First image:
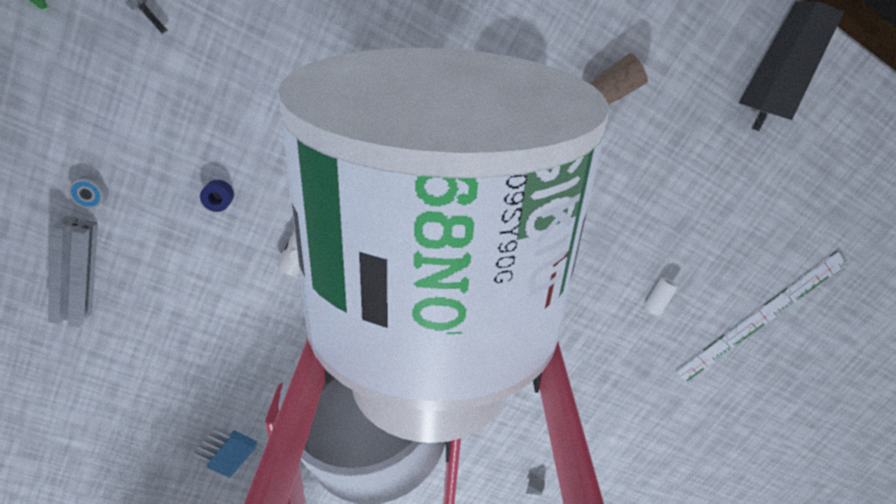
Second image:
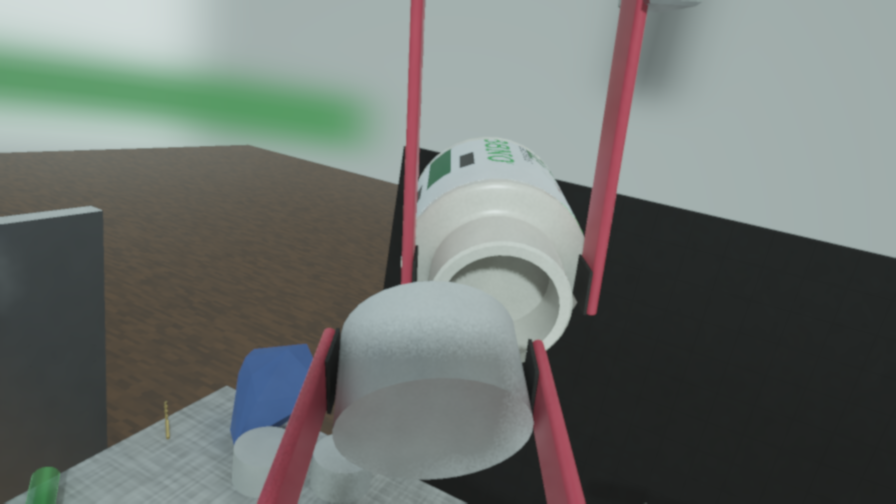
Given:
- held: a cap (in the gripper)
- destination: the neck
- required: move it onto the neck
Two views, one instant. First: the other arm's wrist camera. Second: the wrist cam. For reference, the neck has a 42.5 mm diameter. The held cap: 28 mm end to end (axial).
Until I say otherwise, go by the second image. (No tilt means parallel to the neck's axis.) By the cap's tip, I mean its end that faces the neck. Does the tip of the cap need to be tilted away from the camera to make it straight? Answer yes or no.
yes
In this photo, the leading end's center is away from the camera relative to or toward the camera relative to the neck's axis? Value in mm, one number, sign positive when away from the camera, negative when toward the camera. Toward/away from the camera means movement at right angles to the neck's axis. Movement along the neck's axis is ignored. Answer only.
+2.5
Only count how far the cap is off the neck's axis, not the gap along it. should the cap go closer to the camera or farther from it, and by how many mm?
closer to the camera, 2.5 mm
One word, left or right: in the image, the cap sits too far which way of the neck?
left
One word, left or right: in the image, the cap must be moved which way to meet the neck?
right
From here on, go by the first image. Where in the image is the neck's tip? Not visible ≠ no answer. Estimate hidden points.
[430, 378]
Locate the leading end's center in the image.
[360, 391]
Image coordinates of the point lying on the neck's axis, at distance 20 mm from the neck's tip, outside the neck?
[428, 426]
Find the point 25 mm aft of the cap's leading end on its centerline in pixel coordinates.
[374, 424]
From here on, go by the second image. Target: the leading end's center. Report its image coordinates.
[428, 340]
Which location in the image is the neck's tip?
[499, 308]
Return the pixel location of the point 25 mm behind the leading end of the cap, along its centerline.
[433, 422]
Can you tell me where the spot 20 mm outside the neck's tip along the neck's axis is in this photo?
[505, 349]
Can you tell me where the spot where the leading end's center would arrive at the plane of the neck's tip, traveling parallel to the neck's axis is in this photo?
[430, 317]
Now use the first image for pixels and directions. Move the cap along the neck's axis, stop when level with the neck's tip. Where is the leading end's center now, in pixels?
[359, 363]
